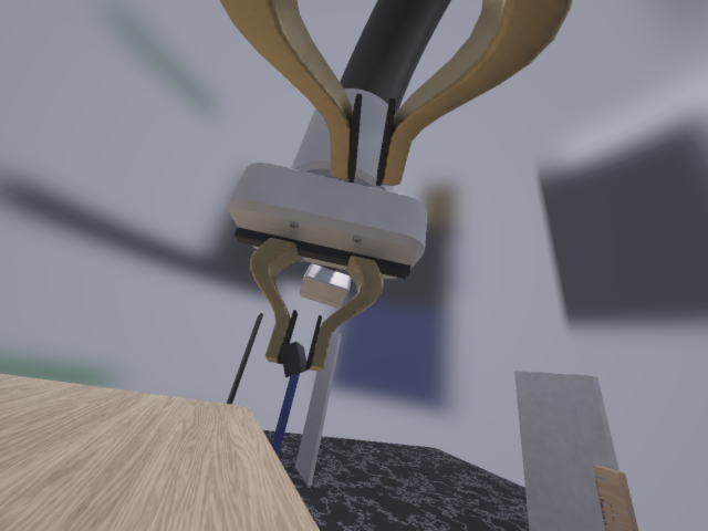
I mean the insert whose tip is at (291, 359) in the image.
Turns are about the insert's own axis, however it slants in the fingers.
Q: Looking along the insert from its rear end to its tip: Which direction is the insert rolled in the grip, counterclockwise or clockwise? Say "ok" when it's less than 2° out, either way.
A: Clockwise
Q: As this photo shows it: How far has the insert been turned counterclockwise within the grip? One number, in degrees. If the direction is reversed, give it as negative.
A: +27
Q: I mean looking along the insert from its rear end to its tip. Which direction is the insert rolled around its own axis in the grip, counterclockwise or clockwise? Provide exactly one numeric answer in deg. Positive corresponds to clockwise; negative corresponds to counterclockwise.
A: +27
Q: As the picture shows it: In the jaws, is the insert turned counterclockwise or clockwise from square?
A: Counterclockwise
